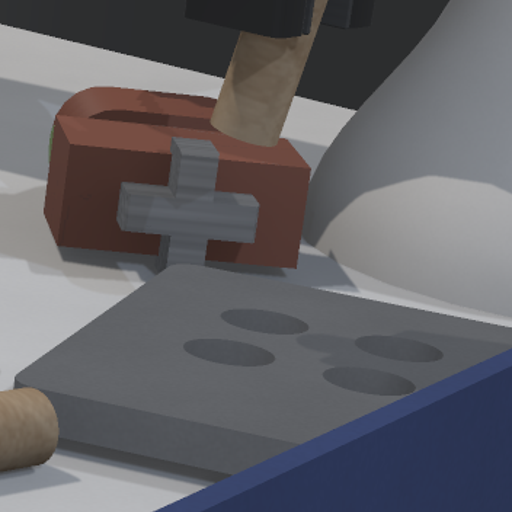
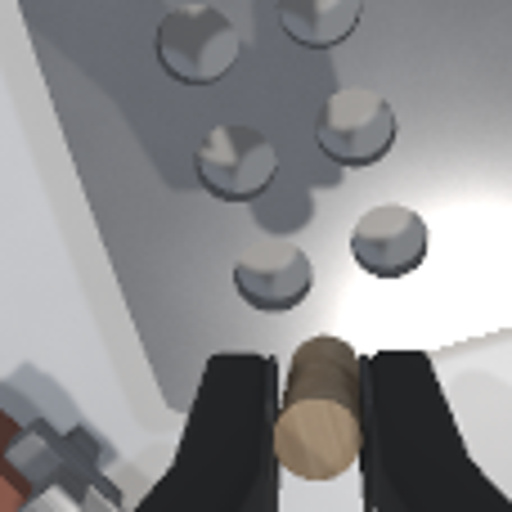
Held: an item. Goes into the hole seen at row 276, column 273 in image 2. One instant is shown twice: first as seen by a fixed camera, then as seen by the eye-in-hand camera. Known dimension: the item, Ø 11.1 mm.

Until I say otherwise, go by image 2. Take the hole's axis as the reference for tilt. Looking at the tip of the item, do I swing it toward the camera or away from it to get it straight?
Toward
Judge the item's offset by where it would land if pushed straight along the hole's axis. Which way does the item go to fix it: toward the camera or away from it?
Toward the camera, 3.5 mm.
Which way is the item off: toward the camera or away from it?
Away from the camera, 3.5 mm.
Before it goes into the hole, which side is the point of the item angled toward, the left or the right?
It's angled toward the right.
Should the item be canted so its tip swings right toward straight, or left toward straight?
Left
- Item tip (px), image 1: x=243, y=132
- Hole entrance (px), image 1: x=264, y=321
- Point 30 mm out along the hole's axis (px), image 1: x=291, y=140
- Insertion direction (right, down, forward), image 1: [-0.13, 0.96, 0.23]
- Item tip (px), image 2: x=325, y=369
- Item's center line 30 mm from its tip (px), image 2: x=318, y=428
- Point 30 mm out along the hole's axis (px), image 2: x=268, y=345
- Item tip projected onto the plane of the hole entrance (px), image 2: x=322, y=294
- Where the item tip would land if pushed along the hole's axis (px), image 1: x=216, y=324
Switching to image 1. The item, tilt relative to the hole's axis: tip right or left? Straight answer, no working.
Left
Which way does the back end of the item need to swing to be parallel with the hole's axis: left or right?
Left
